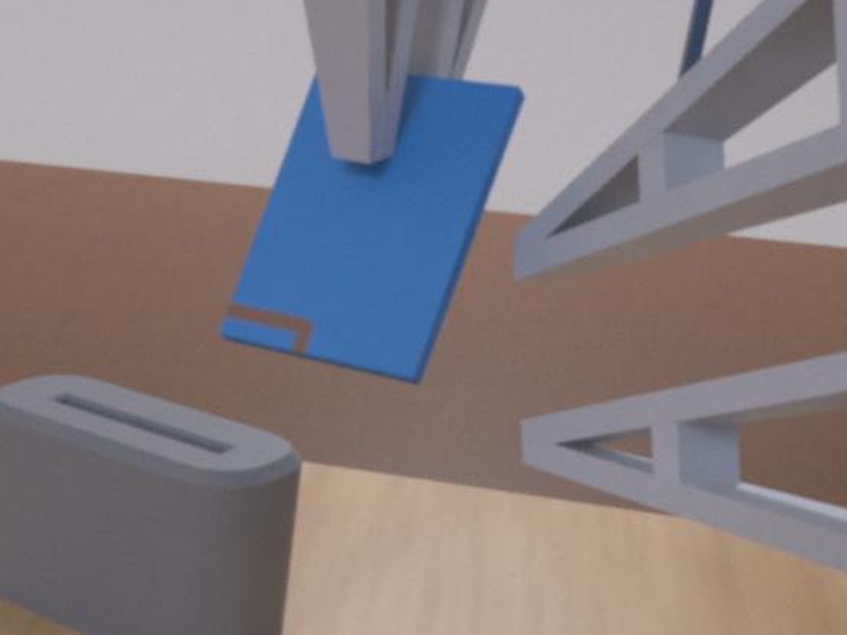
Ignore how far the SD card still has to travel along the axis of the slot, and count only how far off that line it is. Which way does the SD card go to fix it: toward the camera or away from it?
Away from the camera, 9.5 mm.
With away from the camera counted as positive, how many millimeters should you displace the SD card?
9.5 mm
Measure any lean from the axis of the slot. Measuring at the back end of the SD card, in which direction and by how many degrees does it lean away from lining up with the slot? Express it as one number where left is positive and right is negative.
-15°
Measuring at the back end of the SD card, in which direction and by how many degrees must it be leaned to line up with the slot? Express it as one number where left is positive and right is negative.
+15°
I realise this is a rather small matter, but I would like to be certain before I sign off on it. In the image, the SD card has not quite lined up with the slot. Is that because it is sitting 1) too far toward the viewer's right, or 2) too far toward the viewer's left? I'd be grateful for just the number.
1
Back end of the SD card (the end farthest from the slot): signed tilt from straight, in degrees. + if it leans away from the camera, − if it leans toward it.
27°
